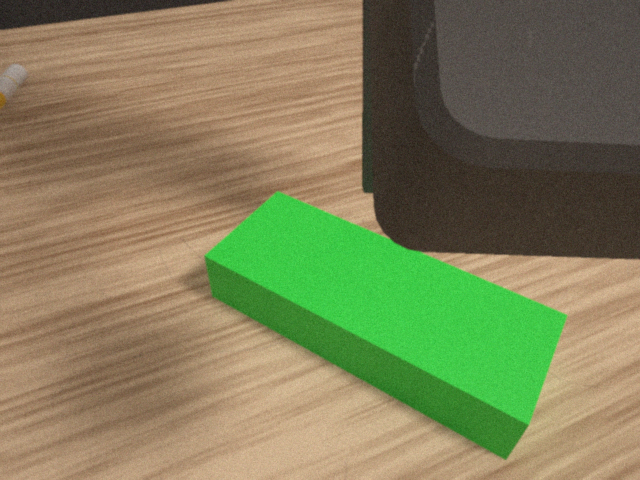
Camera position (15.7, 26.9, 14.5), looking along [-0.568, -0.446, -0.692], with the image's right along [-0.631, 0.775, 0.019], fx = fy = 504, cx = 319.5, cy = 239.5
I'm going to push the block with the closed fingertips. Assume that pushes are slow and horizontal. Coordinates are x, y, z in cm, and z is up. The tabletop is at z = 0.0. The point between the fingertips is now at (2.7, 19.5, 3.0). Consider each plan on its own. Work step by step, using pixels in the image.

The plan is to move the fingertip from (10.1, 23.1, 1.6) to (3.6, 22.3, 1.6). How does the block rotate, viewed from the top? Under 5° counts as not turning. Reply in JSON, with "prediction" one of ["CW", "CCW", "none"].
Center of mass: (374, 304)
Path: (331, 410) to (428, 266)
Looking along the push, its line passes 0.9 cm right of the center of mass.
Pushing on the right turns it counterclockwise.
Answer: {"prediction": "CCW"}

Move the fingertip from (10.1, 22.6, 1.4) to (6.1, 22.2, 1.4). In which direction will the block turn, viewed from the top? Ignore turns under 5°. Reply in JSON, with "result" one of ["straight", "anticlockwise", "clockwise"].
Center of mass: (374, 304)
Path: (318, 405) to (384, 312)
Looking along the push, its line passes 0.5 cm right of the center of mass.
Pushing on the right turns it counterclockwise.
Answer: {"result": "anticlockwise"}
